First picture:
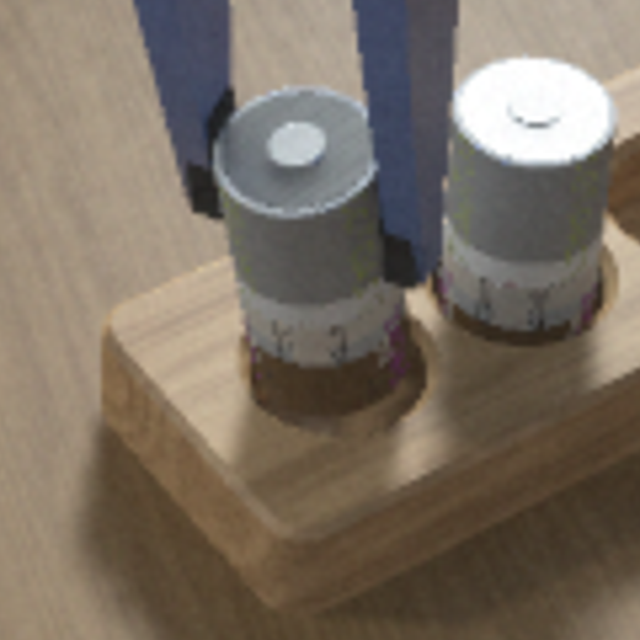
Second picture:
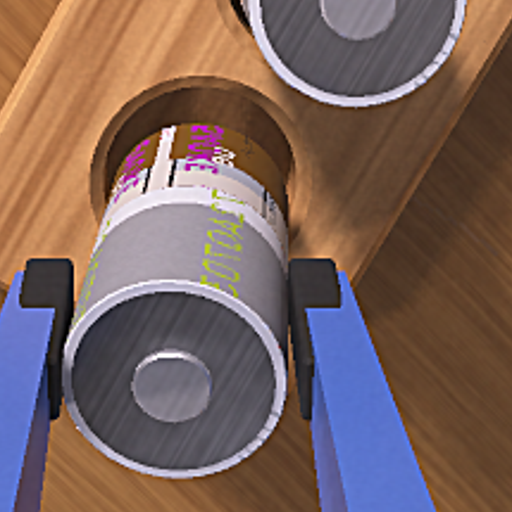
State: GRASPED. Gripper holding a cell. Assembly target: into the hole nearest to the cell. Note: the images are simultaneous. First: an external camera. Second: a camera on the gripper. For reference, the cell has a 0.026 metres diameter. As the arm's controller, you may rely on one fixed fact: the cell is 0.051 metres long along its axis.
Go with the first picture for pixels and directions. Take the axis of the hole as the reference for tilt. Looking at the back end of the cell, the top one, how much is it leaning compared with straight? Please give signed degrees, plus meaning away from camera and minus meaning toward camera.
-6°
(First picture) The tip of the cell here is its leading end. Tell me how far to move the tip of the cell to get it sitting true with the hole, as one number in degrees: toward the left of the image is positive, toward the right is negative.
8°
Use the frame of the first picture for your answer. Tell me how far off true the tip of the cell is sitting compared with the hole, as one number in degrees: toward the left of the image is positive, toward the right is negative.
-8°
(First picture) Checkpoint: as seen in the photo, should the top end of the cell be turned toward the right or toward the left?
right
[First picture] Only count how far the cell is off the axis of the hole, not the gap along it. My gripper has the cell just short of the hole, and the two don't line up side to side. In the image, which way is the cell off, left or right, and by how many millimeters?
Left, 1.1 mm
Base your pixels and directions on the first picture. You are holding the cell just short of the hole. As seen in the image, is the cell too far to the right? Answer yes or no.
No
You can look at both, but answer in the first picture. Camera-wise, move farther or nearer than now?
Farther
